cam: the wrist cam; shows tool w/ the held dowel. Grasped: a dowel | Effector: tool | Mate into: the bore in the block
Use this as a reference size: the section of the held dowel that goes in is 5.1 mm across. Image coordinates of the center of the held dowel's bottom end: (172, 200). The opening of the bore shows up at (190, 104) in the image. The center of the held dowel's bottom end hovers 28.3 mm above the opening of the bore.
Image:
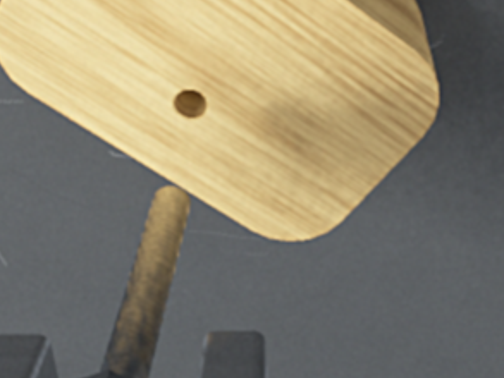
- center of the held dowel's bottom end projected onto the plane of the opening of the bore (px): (199, 103)
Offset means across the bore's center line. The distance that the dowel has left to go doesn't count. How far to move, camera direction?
1 mm away from the camera.
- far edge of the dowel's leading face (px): (168, 214)
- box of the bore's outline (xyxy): [173, 90, 207, 119]
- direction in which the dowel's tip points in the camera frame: [-0.01, -0.46, 0.89]
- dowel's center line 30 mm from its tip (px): (128, 360)
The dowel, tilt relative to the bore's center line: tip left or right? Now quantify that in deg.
0°
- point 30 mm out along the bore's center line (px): (159, 209)
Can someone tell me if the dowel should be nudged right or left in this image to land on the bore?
It should be nudged left.
